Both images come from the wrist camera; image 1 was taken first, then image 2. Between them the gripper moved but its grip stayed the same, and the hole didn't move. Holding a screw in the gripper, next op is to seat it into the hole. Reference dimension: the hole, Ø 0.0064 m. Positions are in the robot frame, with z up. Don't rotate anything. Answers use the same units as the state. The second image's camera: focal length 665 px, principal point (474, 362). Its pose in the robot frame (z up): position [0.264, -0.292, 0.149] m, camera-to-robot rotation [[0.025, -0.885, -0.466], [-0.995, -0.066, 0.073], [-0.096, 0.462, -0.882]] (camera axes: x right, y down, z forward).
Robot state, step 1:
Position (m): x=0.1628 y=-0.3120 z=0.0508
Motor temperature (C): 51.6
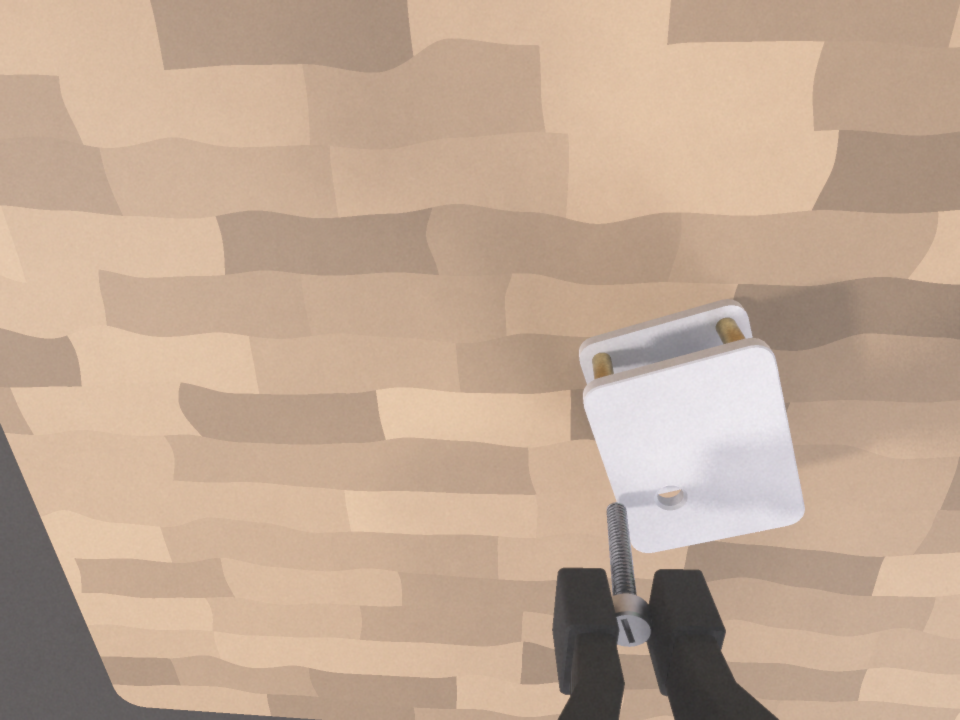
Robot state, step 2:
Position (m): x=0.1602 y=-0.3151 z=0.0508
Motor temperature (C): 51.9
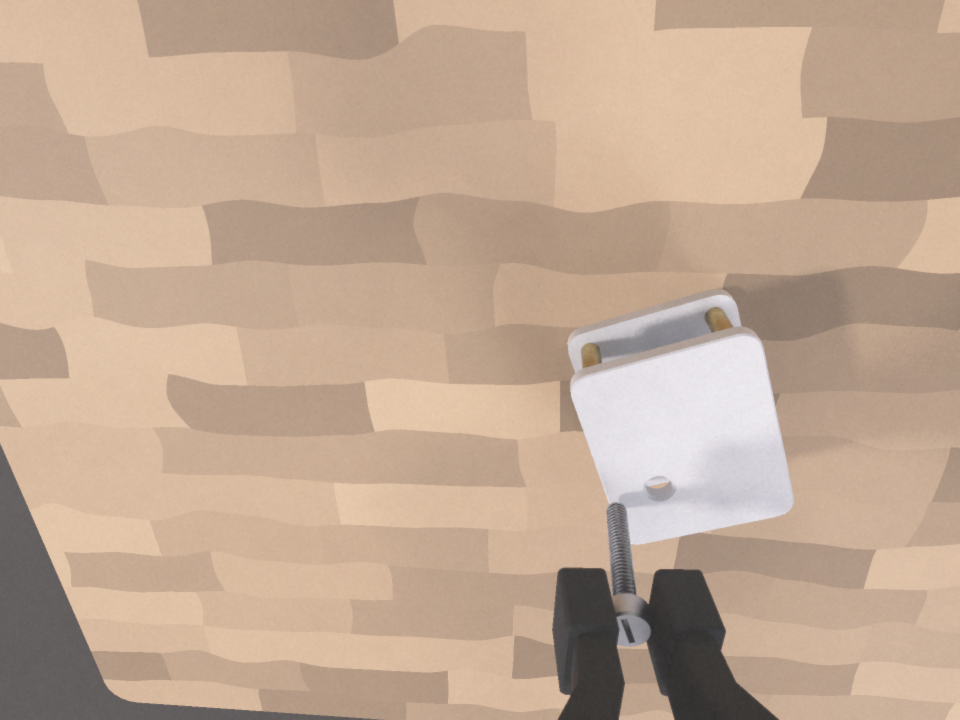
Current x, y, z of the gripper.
x=0.1602 y=-0.3151 z=0.0508
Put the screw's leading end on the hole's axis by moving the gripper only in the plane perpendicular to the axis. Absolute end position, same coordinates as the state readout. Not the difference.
x=0.1652 y=-0.3251 z=0.0508
